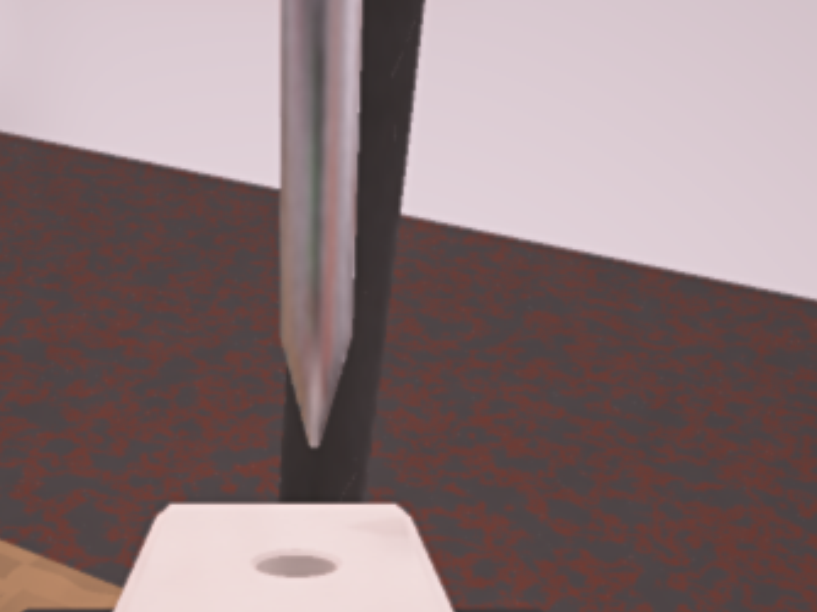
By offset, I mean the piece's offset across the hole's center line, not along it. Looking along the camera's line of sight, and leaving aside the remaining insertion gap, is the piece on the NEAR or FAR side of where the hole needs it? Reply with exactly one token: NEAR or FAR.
FAR

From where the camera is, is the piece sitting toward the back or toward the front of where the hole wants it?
back

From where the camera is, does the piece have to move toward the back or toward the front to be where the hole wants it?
front

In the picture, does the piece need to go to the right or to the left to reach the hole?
It needs to go to the left.

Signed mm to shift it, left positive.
1 mm
